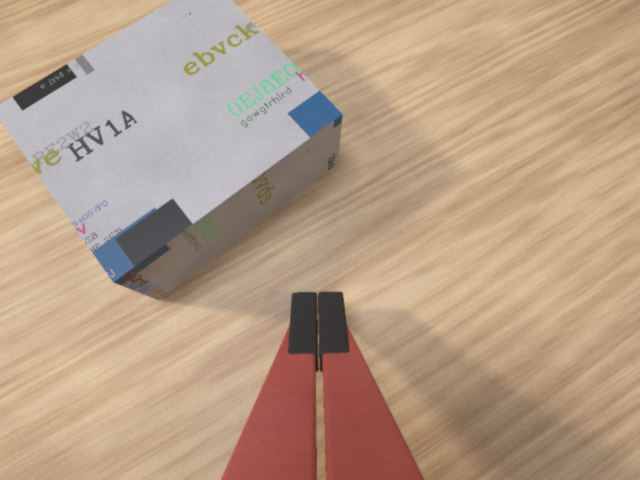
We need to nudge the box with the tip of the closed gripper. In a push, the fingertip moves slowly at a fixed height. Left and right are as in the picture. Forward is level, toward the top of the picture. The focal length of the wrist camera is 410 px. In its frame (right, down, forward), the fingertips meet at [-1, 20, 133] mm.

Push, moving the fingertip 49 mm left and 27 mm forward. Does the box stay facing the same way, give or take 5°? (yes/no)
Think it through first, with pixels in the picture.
The push goes from [317, 300] to [175, 220].
In the picture, it goes mostly left.
The center of mass is at [183, 139]. Projected to the push's height, it's at [187, 144].
The push's line passes below the center of mass.
Pushing left, below the center of mass, turns it clockwise.
Answer: no

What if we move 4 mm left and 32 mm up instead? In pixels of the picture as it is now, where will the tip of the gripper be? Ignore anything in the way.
[303, 281]

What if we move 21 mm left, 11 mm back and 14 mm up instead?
[242, 333]
